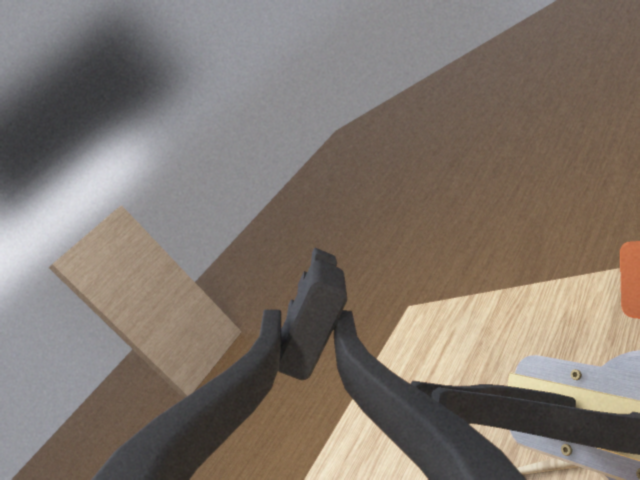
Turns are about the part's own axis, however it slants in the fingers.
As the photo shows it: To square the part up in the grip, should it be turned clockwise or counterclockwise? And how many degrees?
22° counterclockwise

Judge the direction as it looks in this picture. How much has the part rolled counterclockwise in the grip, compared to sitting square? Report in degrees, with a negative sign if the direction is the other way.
-22

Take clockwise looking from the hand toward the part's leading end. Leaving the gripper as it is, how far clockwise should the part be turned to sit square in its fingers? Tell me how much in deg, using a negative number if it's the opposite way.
-22

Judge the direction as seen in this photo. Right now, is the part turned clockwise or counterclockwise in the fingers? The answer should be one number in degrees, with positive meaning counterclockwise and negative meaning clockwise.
-22
